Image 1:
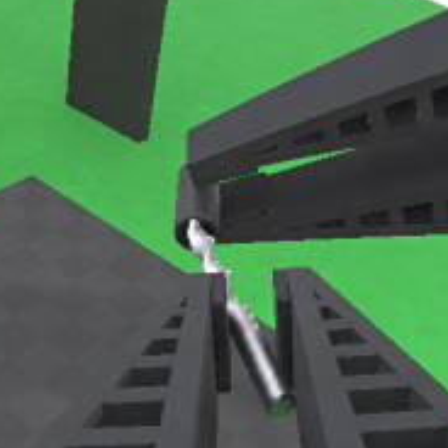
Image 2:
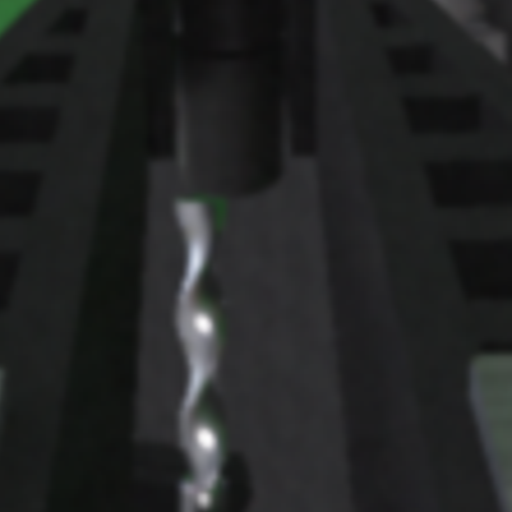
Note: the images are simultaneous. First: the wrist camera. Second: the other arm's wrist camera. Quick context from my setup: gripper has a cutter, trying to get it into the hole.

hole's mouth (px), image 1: (197, 234)
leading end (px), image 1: (196, 228)
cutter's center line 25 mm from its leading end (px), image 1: (226, 292)
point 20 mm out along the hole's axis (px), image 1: (195, 292)
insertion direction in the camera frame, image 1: [-0.03, -0.69, 0.72]
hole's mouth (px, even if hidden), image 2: (232, 173)
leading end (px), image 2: (200, 199)
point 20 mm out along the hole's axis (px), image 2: (235, 330)
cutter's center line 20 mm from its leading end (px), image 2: (202, 378)
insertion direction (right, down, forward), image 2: [-0.02, -0.90, -0.43]
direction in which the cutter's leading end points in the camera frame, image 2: [0.00, -0.99, -0.17]
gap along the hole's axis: 2.6 mm
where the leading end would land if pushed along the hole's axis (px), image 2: (200, 178)
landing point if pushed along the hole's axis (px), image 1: (196, 222)
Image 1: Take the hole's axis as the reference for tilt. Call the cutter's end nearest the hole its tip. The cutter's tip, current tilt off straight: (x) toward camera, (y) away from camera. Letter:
y
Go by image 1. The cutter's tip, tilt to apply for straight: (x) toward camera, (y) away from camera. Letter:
x
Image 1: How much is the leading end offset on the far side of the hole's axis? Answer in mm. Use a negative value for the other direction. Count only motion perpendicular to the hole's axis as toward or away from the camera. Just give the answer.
-3.4
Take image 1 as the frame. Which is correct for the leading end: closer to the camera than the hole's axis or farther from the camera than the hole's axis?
closer
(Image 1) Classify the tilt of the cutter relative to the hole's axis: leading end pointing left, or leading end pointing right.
left
